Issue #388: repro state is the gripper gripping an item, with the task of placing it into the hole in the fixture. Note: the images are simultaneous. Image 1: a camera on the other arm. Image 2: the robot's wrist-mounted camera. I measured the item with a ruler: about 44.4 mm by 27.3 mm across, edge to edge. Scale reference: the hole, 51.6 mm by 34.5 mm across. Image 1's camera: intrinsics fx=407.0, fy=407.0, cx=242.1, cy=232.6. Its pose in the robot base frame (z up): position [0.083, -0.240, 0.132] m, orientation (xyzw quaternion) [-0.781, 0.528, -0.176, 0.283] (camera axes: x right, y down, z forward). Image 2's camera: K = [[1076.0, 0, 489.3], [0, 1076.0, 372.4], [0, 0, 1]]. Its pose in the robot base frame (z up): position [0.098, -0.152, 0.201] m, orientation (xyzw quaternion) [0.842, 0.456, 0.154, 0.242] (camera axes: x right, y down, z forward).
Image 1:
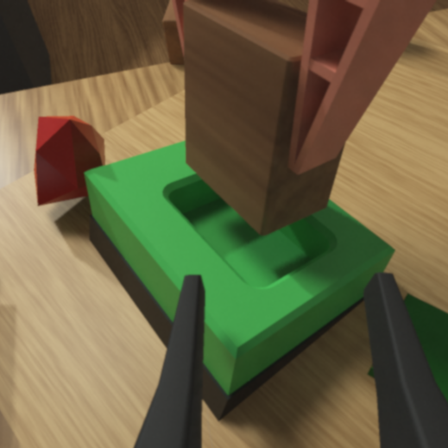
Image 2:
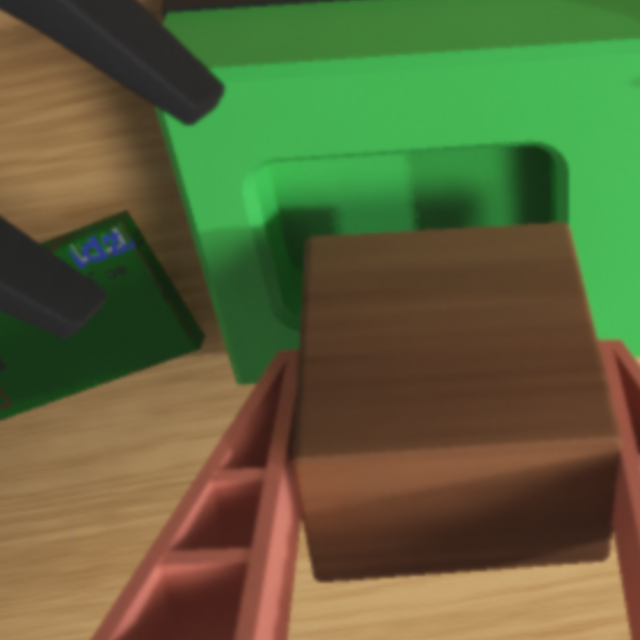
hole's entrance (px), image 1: (247, 214)
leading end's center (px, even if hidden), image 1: (253, 184)
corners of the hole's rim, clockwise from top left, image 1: (162, 189), (239, 161), (337, 241), (257, 288)
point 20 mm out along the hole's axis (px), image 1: (255, 166)
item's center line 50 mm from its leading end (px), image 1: (273, 24)
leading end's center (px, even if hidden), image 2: (441, 291)
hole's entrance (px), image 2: (413, 243)
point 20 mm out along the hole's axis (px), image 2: (412, 316)
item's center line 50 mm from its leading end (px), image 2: (460, 510)
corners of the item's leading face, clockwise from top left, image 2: (309, 237), (566, 223), (559, 339), (325, 353)
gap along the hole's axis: 7.9 mm
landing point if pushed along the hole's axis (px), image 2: (440, 263)
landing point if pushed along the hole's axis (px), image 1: (250, 202)

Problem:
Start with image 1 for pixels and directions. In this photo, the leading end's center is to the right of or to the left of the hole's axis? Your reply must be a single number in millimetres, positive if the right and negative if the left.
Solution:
0.3

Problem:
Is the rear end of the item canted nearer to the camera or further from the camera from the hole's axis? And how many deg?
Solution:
further, 1°

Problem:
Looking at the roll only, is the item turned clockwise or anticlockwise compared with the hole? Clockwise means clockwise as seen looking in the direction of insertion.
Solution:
clockwise

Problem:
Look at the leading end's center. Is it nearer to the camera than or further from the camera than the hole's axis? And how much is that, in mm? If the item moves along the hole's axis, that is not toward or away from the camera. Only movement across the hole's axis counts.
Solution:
further, 6.6 mm

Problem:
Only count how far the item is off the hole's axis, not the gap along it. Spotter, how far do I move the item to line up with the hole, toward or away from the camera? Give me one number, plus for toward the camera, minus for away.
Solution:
+6.6 mm

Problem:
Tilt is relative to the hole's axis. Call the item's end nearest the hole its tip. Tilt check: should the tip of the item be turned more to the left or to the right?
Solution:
left

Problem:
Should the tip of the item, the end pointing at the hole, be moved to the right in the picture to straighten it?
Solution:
No

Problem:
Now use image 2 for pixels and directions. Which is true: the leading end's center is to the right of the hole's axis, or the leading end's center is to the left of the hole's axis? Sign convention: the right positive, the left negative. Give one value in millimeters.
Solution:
4.8
